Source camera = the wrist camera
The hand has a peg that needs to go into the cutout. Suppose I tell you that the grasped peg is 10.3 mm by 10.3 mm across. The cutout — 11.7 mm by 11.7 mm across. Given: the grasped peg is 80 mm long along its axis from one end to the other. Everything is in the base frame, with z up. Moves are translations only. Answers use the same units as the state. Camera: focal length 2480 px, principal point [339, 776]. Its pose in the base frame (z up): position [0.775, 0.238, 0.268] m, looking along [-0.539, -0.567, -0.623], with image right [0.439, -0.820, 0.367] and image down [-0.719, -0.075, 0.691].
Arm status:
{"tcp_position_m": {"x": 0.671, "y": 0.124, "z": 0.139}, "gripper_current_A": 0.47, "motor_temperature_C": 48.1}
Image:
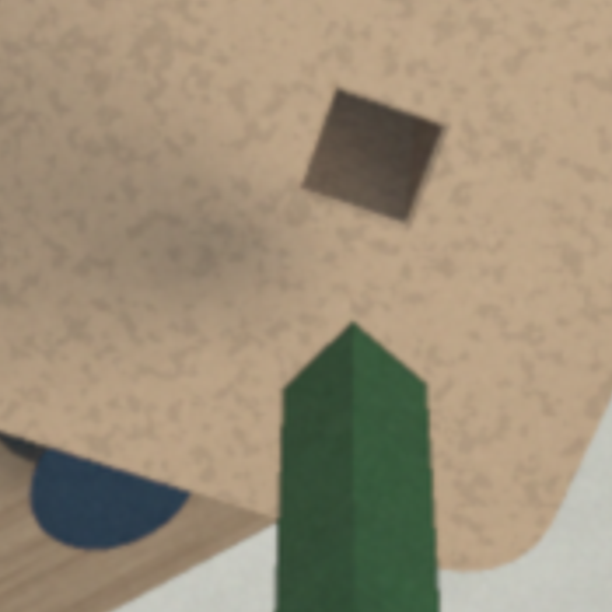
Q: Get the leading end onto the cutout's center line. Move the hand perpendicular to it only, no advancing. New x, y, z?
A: {"x": 0.683, "y": 0.129, "z": 0.137}
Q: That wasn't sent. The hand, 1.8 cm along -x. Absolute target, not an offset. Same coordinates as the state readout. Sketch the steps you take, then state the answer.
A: Now at {"x": 0.671, "y": 0.124, "z": 0.139}
Move by {"x": -0.018, "y": 0.000, "z": 0.000}
x: 0.671 - 0.018 = 0.653
y: 0.124 + 0.000 = 0.124
z: 0.139 + 0.000 = 0.139
=> {"x": 0.653, "y": 0.124, "z": 0.139}
